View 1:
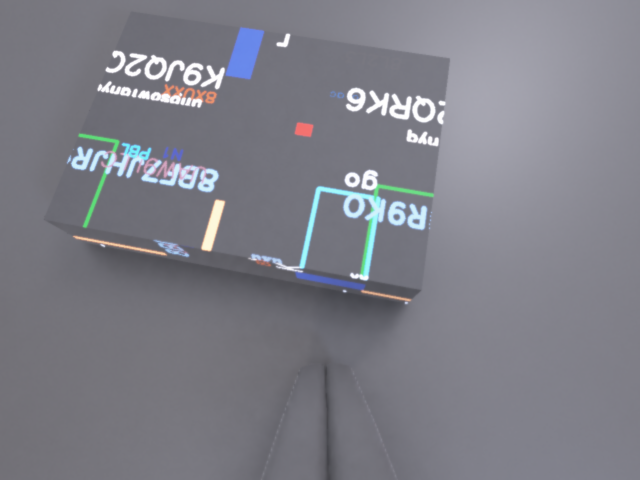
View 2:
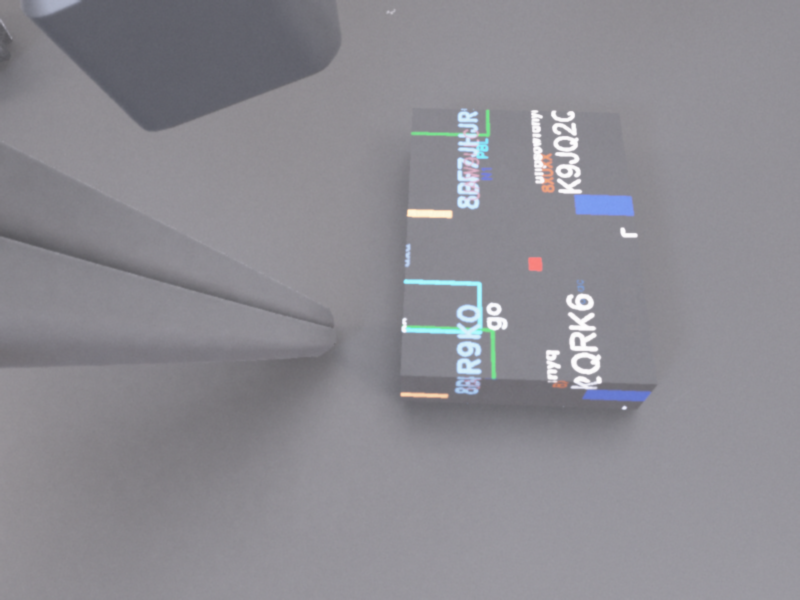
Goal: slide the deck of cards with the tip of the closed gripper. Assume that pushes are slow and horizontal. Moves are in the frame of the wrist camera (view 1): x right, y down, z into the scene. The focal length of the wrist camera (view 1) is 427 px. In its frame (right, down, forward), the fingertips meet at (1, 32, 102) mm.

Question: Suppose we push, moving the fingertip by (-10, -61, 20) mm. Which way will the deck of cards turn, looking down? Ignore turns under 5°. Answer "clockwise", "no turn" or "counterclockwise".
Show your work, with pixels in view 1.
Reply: The push goes from (325, 373) to (289, 139).
In view 1, it goes mostly up.
The center of mass is at (263, 152). Projected to the push's height, it's at (266, 160).
The push's line passes right of the center of mass.
Pushing up, right of the center of mass, turns it counterclockwise.
Answer: counterclockwise

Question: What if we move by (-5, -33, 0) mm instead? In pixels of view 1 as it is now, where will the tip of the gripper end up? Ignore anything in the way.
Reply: (305, 236)

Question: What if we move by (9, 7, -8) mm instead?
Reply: (365, 415)

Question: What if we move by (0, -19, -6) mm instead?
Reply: (326, 296)
